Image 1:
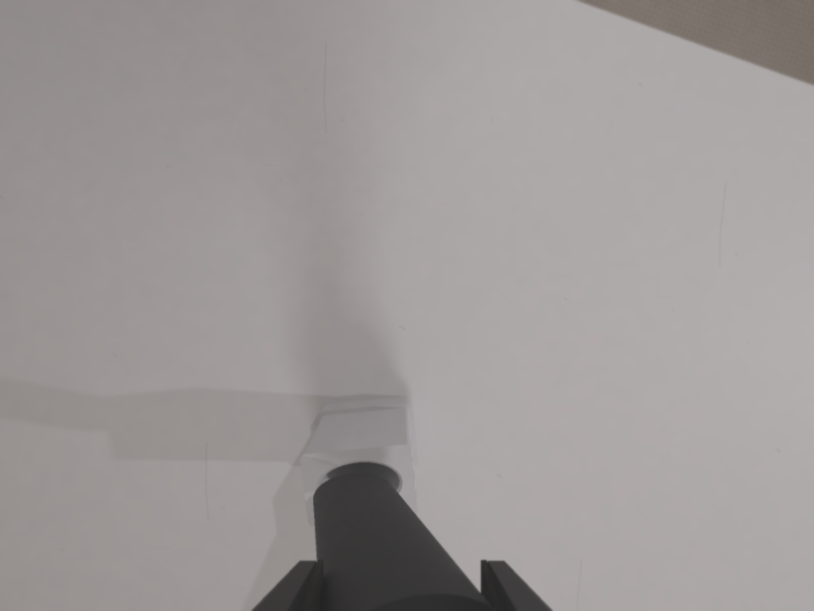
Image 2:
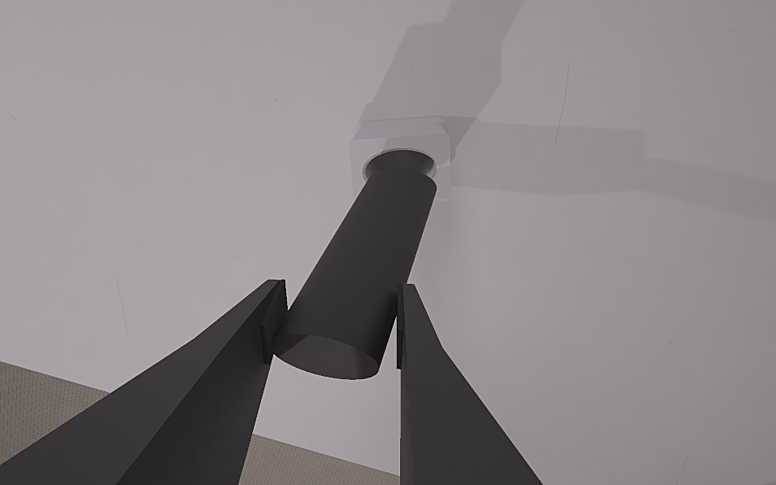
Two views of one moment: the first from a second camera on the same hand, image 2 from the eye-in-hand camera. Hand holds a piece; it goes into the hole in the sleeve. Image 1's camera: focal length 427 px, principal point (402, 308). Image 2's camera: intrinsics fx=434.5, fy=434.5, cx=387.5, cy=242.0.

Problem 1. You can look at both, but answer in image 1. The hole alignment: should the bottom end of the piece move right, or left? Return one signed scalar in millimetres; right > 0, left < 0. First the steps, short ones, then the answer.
Tip at (354, 495), hole at (359, 485)
Gap along the axis ≈ 11.1 mm
Pushed straight in, it lands at (357, 478)
Its miss has a component of 3.2 px left
Scale that way ≈ 2.93 px/mm
Offset = 3.2 / 2.93 = 1.1 mm
Final answer: 1.1

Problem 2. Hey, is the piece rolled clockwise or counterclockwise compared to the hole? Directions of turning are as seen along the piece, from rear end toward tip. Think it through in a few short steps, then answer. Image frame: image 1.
Across its tip, its midline runs from (313, 498) to (392, 491)
Matched to the hole, that would run from (313, 502) to (392, 487)
So it's rolled about 6° clockwise
Final answer: clockwise

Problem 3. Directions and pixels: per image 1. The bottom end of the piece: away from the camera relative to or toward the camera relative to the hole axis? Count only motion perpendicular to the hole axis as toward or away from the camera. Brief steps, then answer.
Image 1: tip at (354, 495), hole at (359, 485)
Image 2: tip at (402, 184), hole at (400, 170)
Let g be the gap along the axis, d the offset away from image 1's camera, and s the offset to the right in image 1
s ≈ -1.1 mm
In image 1 it looks 3.0 mm out along the axis: 0.47 g + 0.88 d + 0.01 s = 3.0
In image 2 it looks 5.0 mm out along the axis: 0.21 g - 0.95 d - 0.22 s = 5.0
Solving: g = 11.2 mm, d = -2.5 mm
Final answer: toward

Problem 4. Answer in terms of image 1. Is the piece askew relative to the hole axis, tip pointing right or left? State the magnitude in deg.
9 deg left

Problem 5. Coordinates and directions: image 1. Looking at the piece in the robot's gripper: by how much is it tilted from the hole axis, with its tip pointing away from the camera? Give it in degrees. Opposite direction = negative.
17

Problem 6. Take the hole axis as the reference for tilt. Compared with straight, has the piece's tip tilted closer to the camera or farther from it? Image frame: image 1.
Farther from the camera.
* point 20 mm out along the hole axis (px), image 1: (353, 519)
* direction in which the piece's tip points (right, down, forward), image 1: [-0.22, 0.16, 0.96]
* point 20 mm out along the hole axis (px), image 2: (400, 183)
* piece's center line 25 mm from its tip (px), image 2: (385, 221)
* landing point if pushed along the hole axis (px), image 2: (402, 177)
